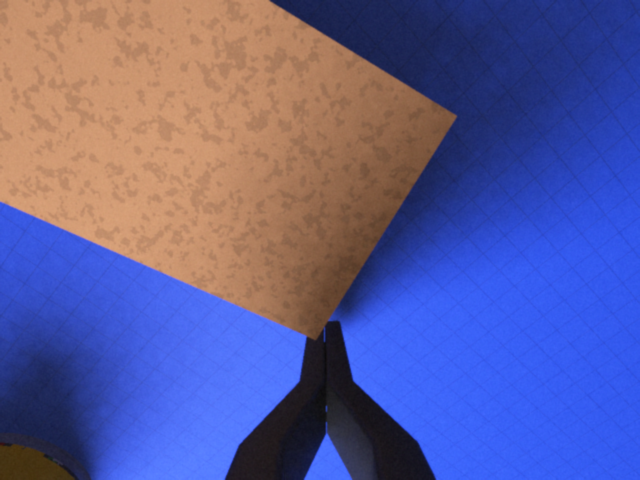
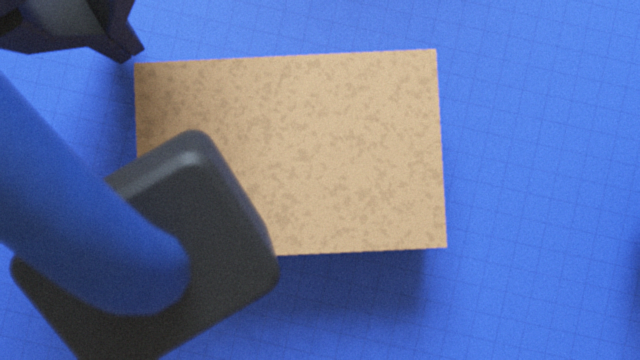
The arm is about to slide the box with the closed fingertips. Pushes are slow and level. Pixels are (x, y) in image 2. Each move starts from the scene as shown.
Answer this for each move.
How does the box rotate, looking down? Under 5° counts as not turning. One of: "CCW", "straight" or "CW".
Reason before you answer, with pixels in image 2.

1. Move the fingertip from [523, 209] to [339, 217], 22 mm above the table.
Center of mass: [292, 159]
Looking along the push, its line passes 22 mm left of the center of mass.
Pushing on the left turns it clockwise.
Answer: CW

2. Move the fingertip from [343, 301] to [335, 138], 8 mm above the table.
Center of mass: [292, 159]
Looking along the push, its line passes 16 mm right of the center of mass.
Pushing on the right turns it counterclockwise.
Answer: CCW

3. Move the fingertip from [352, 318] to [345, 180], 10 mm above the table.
Center of mass: [292, 159]
Looking along the push, its line passes 19 mm right of the center of mass.
Pushing on the right turns it counterclockwise.
Answer: CCW

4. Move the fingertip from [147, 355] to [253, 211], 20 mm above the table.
Center of mass: [292, 159]
The line of the push goes through the center of mass.
The fingertip meets that side 39° from head-on, so it slides along it, and the force ends up left of the center of mass.
That turns it clockwise.
Answer: CW

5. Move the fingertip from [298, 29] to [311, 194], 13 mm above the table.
Center of mass: [292, 159]
Looking along the push, its line passes 6 mm left of the center of mass.
Pushing on the left turns it clockwise.
Answer: CW
